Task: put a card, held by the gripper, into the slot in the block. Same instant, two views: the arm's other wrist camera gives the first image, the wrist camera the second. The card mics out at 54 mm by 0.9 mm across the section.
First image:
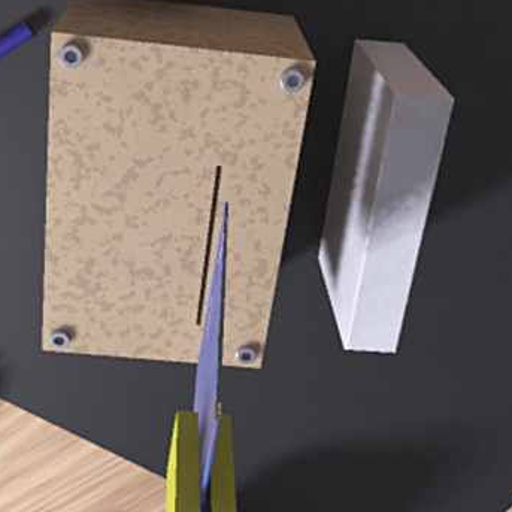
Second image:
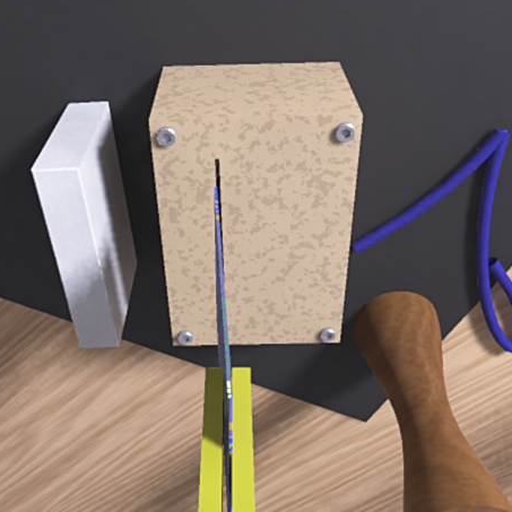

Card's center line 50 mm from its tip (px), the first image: (204, 405)
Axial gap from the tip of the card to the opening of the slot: 20.7 mm
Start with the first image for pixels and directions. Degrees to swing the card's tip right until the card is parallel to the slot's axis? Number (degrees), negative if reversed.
-3
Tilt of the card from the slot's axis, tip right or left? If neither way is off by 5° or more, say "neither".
neither
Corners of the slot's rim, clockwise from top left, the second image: (214, 160), (219, 160), (224, 282), (220, 282)
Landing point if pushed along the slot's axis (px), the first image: (210, 252)
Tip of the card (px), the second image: (216, 256)
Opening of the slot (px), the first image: (208, 249)
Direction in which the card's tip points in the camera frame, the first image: [0.04, -0.45, 0.89]
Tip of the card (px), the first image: (212, 288)
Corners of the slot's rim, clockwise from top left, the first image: (216, 167), (221, 168), (201, 323), (195, 322)
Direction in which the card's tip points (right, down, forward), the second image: [-0.06, -0.56, 0.83]
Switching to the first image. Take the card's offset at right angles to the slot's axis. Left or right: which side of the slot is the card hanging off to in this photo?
right
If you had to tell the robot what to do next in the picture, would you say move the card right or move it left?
I'd say move it left.
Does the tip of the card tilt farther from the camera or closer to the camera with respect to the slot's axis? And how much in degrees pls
0°
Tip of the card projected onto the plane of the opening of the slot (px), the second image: (217, 223)
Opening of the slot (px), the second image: (219, 225)
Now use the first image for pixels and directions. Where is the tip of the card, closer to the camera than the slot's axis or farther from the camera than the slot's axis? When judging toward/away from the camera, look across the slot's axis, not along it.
Farther
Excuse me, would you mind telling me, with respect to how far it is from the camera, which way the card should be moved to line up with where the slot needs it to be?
Nearer the camera
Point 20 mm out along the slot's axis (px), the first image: (209, 284)
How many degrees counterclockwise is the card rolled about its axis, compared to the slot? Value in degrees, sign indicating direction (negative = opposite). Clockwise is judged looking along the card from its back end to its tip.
-1
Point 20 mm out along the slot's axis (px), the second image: (219, 257)
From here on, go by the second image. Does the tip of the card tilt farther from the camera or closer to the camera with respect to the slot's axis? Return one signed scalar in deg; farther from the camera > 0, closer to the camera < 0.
0
